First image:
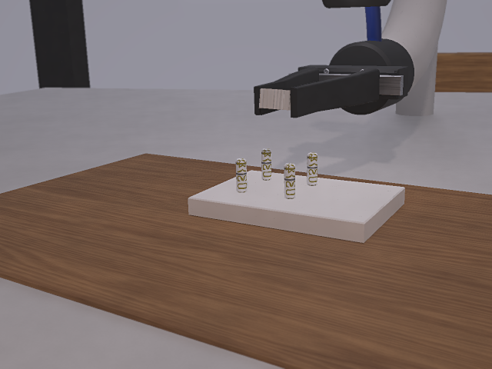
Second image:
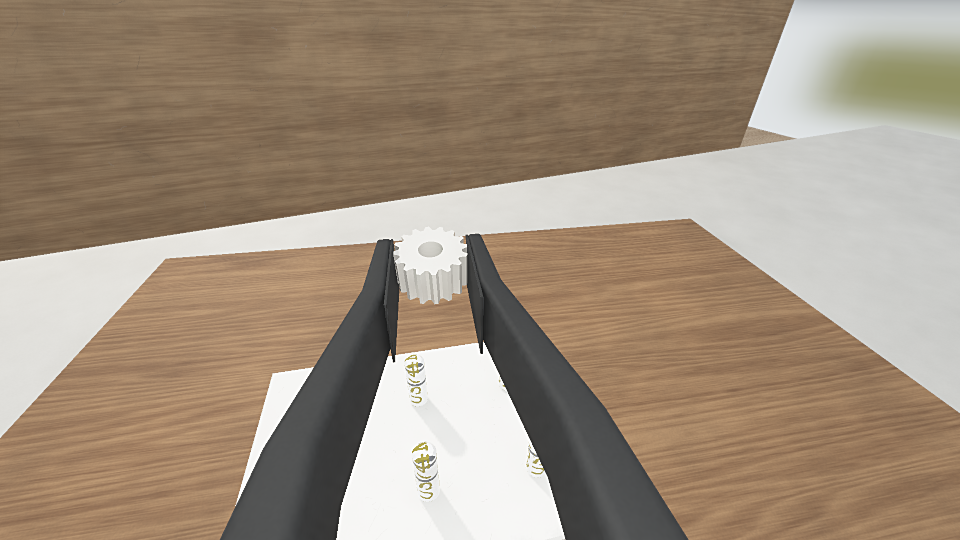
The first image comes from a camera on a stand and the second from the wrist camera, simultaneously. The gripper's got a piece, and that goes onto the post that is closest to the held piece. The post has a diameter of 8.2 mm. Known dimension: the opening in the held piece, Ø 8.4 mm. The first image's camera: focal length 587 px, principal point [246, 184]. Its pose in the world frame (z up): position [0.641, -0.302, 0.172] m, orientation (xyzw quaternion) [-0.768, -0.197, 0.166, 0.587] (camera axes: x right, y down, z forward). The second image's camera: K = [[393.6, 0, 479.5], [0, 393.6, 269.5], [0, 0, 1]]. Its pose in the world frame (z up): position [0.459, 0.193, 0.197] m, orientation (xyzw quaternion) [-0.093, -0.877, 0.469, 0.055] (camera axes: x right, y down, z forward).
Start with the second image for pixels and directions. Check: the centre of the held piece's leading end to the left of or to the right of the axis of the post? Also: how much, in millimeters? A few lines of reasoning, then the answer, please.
Leading end at [433, 278], post at [414, 360]
Gap along the axis ≈ 39.6 mm
Pushed straight on, it lands at [438, 355]
Its miss has a component of 24.7 px right
Scale that way ≈ 2.43 px/mm
Offset = 24.7 / 2.43 = 10.2 mm
=> right, 10.2 mm
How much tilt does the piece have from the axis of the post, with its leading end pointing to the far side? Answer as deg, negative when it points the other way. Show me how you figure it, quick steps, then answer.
If it were straight, the piece would be seen about 55° from end-on
It's seen about 46° from end-on
Its tail end leans 55 - 46 = 9° to the near side, so its leading end points to the far side
=> 9
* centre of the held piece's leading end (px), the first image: [276, 109]
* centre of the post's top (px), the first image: [289, 164]
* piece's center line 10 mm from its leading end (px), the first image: [277, 95]
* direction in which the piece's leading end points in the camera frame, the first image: [-0.08, 0.99, 0.13]
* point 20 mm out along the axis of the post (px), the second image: [409, 323]
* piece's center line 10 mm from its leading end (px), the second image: [431, 257]
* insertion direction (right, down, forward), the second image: [-0.01, 0.83, 0.55]
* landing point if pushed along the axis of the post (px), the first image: [277, 162]
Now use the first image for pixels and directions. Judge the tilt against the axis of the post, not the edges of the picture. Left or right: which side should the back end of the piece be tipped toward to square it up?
Left
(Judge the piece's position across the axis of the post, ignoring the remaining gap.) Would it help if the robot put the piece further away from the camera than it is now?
No
